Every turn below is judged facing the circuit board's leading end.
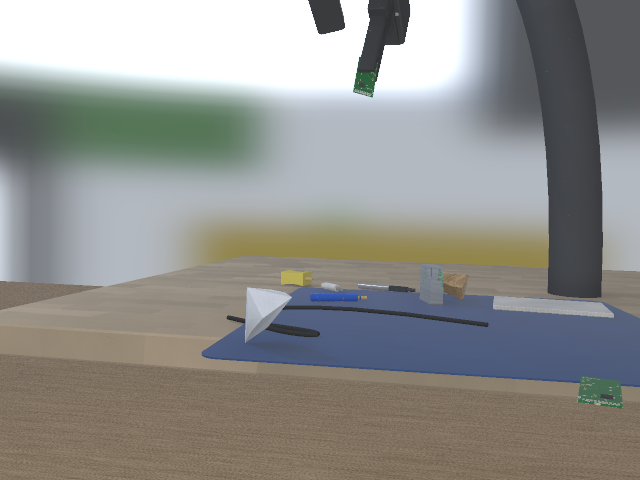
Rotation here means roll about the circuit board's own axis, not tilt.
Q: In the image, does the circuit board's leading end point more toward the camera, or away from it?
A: Toward
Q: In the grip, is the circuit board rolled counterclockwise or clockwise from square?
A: Clockwise
